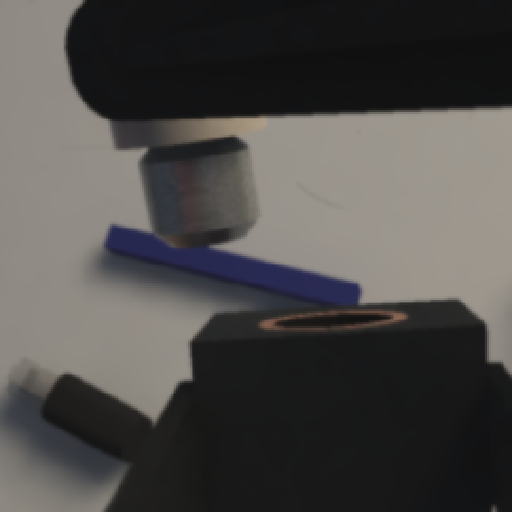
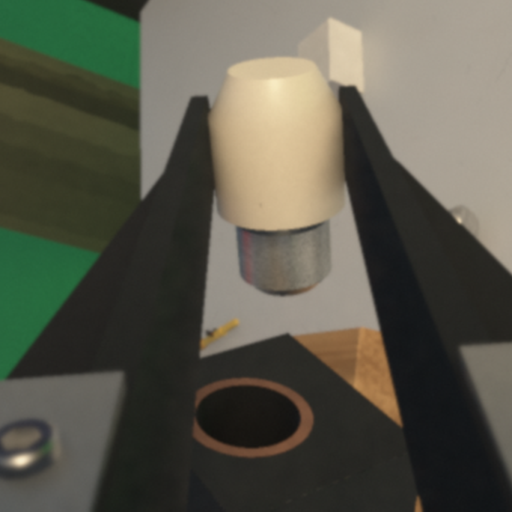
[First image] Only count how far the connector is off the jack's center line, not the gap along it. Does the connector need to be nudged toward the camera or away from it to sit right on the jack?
Toward it
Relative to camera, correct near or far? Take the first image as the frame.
Near
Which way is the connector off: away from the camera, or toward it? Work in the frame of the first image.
away
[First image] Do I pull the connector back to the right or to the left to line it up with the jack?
right
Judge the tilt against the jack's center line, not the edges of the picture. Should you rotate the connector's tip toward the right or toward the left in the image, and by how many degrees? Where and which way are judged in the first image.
Toward the left, 4.8°
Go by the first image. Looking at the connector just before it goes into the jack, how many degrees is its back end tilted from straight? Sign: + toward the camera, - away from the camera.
+6.2°
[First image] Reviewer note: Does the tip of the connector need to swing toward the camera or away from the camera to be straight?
The tip needs to swing 6.2° toward the camera.
